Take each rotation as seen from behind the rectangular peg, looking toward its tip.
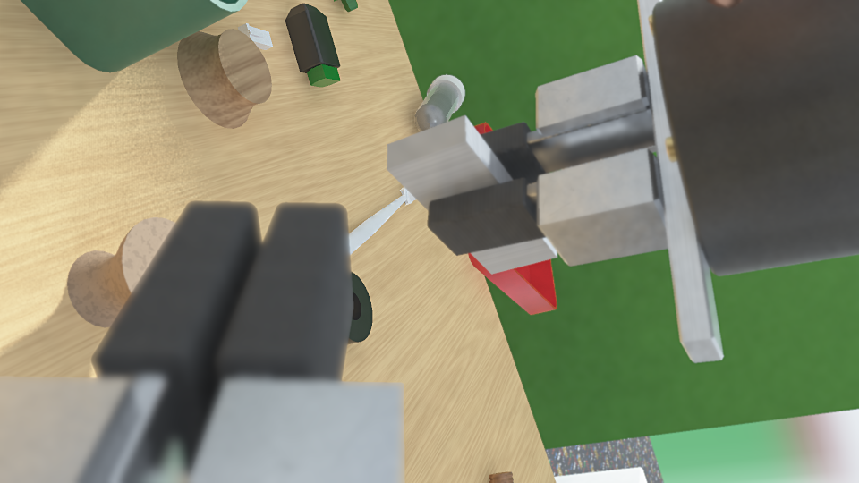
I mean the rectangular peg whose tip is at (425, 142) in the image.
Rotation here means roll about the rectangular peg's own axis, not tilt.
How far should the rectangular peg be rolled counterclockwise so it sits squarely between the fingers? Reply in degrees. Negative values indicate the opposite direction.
4

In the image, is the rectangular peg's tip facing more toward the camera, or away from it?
Toward

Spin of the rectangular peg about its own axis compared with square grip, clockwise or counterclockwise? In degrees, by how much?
Clockwise, 4 degrees
